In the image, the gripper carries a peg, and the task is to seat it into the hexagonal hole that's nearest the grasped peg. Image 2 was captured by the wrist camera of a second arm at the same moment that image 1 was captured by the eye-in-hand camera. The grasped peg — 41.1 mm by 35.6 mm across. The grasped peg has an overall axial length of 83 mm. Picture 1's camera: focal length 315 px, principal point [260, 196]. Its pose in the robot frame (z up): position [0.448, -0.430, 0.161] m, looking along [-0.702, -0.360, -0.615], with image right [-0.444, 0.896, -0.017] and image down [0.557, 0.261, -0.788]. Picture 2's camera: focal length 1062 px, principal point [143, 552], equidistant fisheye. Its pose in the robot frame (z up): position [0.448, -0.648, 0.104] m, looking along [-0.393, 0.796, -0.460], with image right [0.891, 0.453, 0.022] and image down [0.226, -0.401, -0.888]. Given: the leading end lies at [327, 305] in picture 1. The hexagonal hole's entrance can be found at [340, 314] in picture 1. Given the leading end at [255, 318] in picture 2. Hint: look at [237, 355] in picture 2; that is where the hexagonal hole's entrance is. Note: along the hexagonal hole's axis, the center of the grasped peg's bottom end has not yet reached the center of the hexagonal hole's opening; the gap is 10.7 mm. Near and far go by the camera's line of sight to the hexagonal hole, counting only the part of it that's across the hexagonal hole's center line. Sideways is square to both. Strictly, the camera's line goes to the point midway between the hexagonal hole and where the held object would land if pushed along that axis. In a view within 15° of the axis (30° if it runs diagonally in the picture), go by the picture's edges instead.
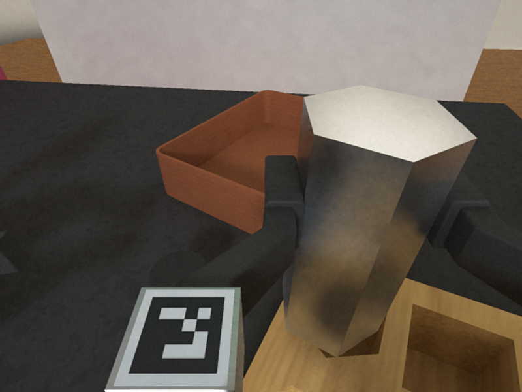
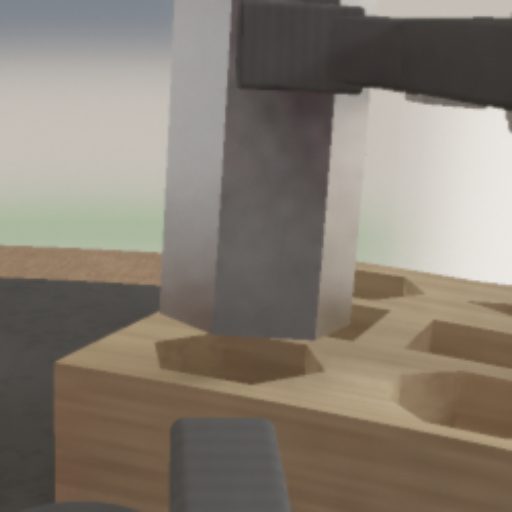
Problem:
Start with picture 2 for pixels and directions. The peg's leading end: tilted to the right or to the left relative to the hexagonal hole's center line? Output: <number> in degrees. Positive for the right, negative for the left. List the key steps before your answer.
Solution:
Leading end at [255, 318]
30 mm back along its center line: [265, 179]
If it were straight, that would be at [262, 180]
The difference has a component of 2.4 px to the right
At about 4.84 px/mm, that's 2.4 / 4.84 = 0.5 mm
Its upper end leans asin(0.5 / 30) = 1° that way, so its leading end points to the left
Answer: -1
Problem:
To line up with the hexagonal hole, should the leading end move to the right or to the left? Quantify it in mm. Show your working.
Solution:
Leading end at [255, 318], hexagonal hole at [237, 355]
Gap along the axis ≈ 10.7 mm
Pushed straight in, it lands at [252, 366]
Its miss has a component of 15.7 px to the right
Scale that way ≈ 4.54 px/mm
Offset = 15.7 / 4.54 = 3.5 mm
Answer: 3.5 mm left
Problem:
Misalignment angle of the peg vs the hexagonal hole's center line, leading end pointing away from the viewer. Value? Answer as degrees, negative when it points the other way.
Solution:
-3
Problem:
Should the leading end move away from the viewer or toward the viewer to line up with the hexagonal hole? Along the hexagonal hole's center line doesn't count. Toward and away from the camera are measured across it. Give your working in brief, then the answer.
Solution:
Picture 2: leading end at [255, 318], hexagonal hole at [237, 355]
Picture 1: leading end at [327, 305], hexagonal hole at [340, 314]
Let g be the gap along the axis, d the offset away from picture 2's camera, and s the offset to the right in picture 2
s ≈ 3.5 mm
In picture 2 it looks 8.2 mm out along the axis: 0.96 g + 0.28 d = 8.2
In picture 1 it looks -5.8 mm across the axis (right is positive): 0.95 d + 0.3 s = -5.8
Solving: g = 10.6 mm, d = -7.2 mm
Answer: away
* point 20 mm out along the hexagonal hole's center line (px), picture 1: [347, 285]
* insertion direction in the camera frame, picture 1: [0.02, 0.79, 0.61]
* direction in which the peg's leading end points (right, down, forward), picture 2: [-0.04, 0.91, 0.42]
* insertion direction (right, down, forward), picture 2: [-0.02, 0.89, 0.46]
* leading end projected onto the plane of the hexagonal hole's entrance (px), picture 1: [324, 320]
